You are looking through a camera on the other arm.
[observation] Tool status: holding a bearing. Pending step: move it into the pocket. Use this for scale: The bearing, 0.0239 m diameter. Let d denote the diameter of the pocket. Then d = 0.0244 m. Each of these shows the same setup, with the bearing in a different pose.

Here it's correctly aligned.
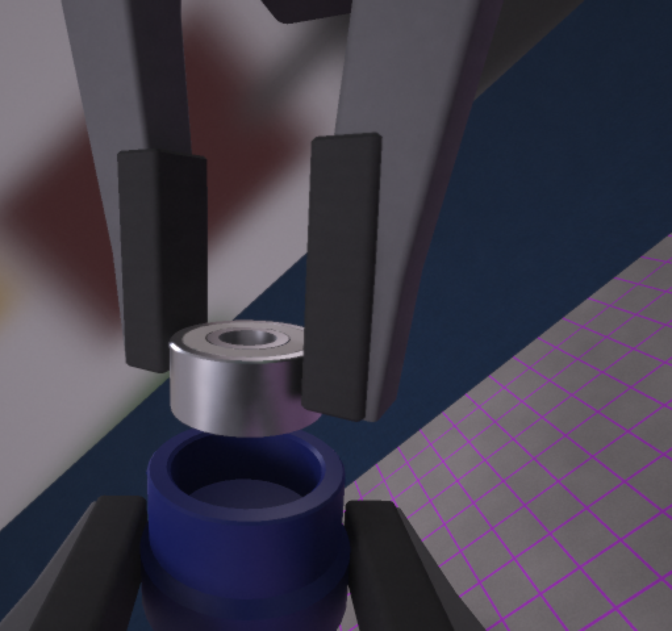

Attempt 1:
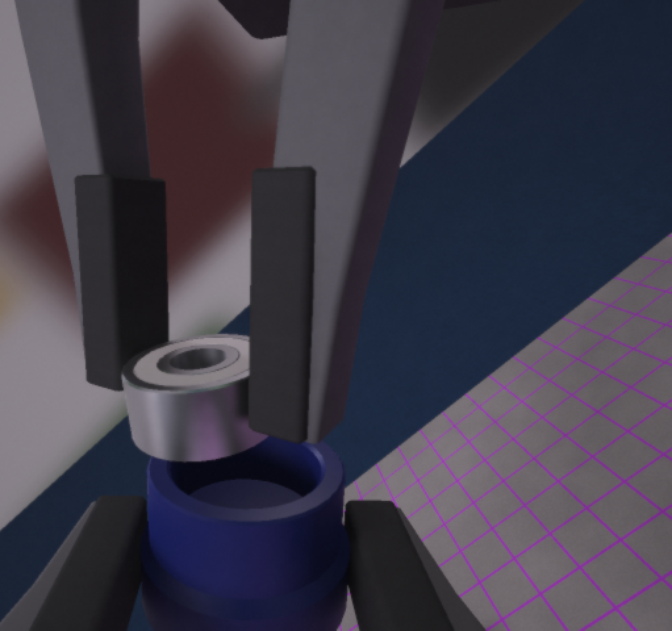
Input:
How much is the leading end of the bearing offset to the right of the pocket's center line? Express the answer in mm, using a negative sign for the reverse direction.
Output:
-6.4
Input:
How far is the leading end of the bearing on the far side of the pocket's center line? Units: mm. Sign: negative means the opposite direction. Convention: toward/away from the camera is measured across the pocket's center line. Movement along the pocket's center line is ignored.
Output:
+1.5
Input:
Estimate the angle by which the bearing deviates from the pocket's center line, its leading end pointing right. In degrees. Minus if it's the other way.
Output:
+6
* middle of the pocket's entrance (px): [246, 461]
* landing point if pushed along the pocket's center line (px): [206, 456]
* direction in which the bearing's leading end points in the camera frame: [0.10, 0.96, 0.27]

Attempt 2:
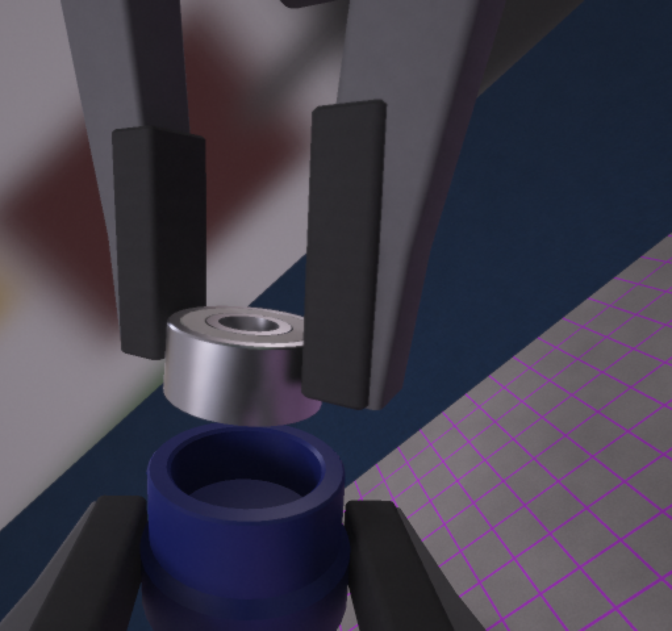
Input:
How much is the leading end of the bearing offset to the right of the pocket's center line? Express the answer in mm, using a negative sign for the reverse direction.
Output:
-0.7
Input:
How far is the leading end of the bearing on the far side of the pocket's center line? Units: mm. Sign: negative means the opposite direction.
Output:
-2.3
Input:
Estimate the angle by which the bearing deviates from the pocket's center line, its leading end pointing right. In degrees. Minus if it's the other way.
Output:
-4
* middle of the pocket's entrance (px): [246, 461]
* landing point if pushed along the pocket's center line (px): [241, 468]
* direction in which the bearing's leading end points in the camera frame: [-0.09, 0.97, 0.21]

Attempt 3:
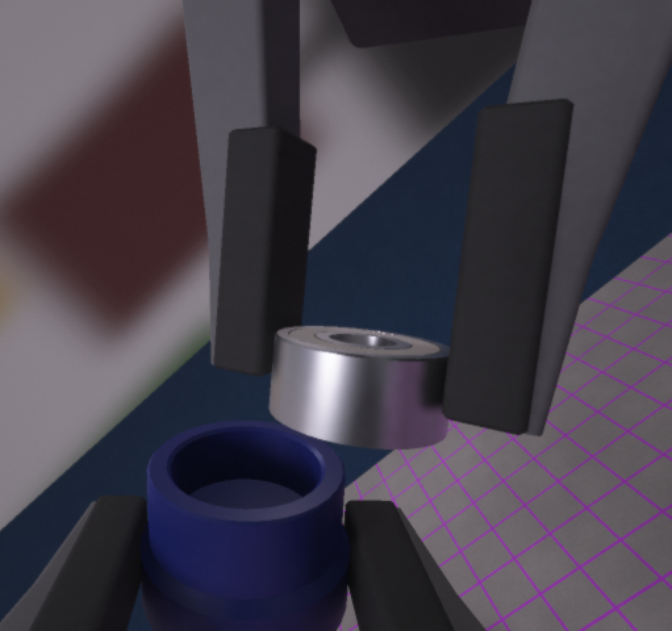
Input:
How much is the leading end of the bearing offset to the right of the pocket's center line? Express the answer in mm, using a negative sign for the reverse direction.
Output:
+15.9
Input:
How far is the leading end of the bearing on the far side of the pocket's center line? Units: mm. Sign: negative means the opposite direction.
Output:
-7.2
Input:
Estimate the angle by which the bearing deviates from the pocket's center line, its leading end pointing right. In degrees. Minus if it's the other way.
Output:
-3
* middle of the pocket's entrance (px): [246, 461]
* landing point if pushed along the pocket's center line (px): [349, 494]
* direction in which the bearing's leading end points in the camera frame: [-0.07, 0.99, 0.11]

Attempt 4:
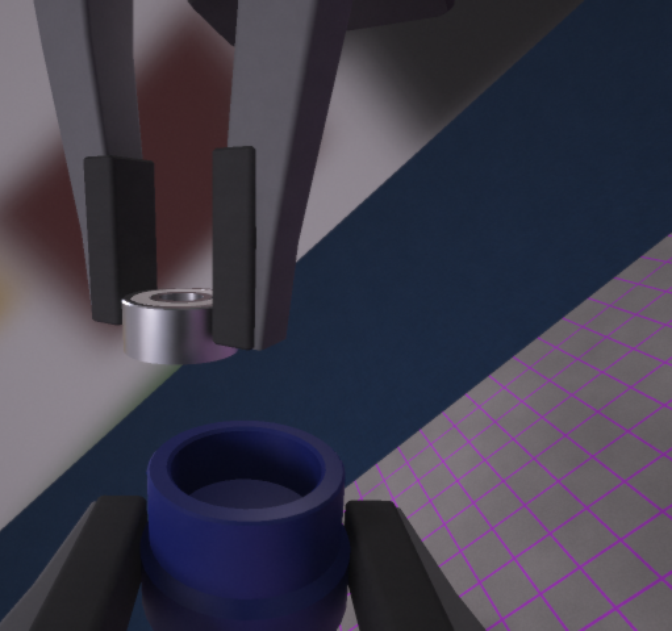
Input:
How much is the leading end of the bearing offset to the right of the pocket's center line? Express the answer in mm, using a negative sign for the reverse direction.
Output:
-11.6
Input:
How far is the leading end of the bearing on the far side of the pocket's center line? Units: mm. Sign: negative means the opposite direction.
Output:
+26.4
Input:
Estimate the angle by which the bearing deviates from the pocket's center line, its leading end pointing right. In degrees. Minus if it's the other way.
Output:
0
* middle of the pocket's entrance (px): [246, 461]
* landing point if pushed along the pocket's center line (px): [183, 399]
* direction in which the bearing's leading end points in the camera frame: [-0.01, 0.98, 0.21]

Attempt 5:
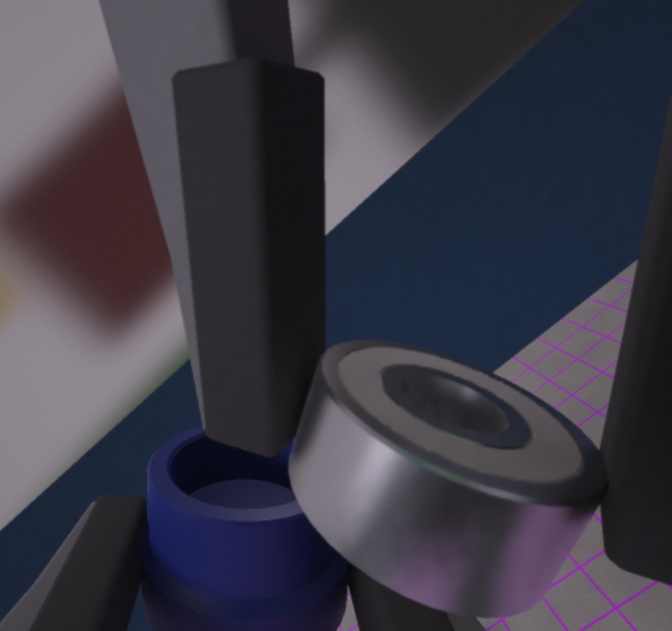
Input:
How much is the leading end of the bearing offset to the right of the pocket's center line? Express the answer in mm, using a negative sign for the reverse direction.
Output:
+19.7
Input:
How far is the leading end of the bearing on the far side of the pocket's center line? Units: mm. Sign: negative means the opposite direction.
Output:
-28.1
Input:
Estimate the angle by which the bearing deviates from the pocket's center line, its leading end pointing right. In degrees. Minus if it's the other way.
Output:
-13
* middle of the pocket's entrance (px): [246, 461]
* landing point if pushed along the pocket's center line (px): [399, 620]
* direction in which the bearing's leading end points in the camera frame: [-0.22, 0.91, 0.34]

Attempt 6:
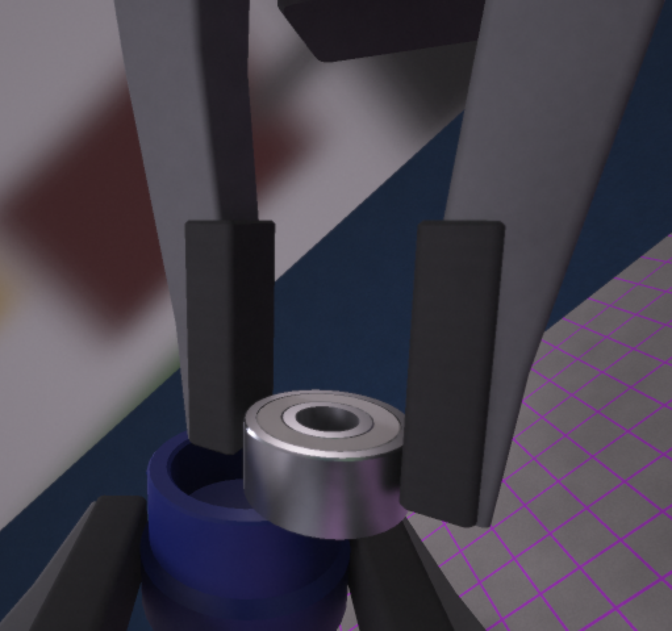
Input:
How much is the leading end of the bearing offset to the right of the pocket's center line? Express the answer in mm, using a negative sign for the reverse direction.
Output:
+12.2
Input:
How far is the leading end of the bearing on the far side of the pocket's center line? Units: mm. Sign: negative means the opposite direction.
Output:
-6.7
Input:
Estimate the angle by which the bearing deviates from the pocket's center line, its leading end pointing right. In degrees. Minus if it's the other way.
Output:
+1
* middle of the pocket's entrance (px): [246, 461]
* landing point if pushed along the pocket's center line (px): [324, 489]
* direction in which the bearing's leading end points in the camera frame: [0.00, 0.98, 0.19]

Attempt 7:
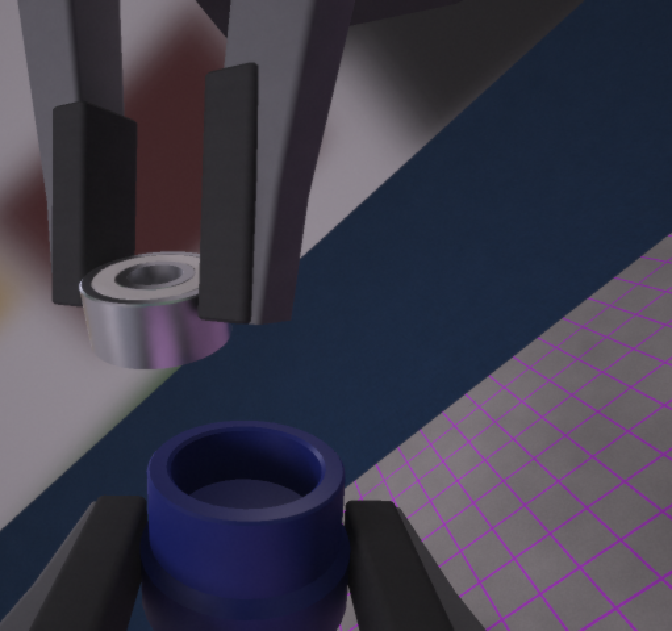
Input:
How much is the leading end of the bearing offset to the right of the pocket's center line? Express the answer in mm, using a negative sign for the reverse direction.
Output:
-13.7
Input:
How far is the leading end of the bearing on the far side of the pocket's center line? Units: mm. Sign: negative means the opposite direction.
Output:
+9.9
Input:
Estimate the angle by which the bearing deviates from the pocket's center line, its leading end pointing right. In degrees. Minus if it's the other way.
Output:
+4
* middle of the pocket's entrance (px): [246, 461]
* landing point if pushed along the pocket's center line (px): [165, 435]
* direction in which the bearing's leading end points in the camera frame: [0.04, 0.90, 0.43]
